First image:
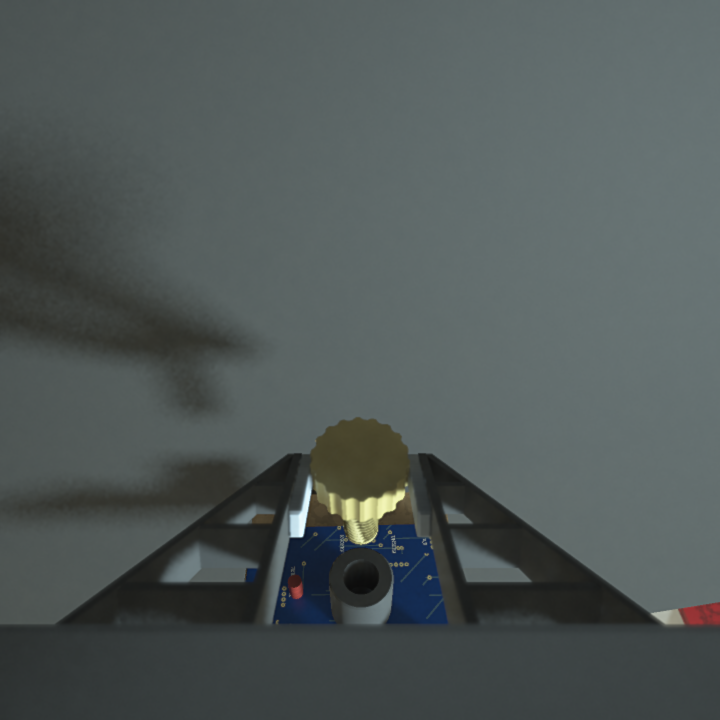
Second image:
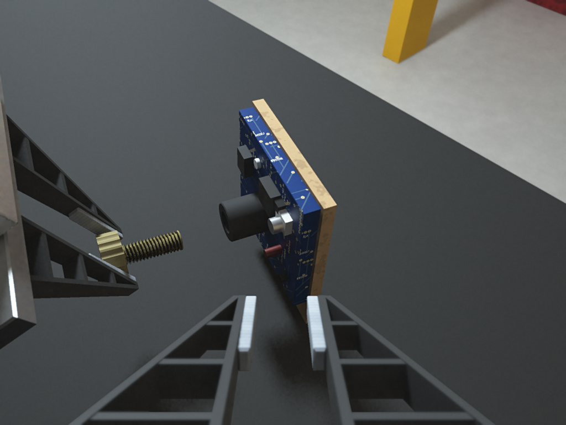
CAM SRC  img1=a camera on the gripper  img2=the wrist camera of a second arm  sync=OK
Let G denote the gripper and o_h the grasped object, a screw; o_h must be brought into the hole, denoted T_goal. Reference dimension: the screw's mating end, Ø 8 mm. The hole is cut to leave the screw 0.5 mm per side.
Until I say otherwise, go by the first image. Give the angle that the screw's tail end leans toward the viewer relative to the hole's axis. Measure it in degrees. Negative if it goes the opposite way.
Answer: 3
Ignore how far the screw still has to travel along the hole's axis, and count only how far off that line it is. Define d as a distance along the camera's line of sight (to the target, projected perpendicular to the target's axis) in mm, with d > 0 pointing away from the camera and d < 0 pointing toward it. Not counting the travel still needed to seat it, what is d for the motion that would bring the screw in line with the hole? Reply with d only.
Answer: -2.6
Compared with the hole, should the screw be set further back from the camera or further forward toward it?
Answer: Further forward
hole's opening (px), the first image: [361, 576]
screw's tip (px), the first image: [360, 528]
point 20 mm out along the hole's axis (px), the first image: [361, 535]
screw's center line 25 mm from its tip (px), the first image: [359, 469]
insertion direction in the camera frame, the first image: [0.00, 0.73, 0.68]
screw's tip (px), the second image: [180, 240]
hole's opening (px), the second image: [225, 222]
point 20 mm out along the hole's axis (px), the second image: [175, 237]
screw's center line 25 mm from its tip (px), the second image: [114, 257]
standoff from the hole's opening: 18.2 mm
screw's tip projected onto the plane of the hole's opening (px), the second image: [225, 226]
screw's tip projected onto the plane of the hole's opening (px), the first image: [360, 566]
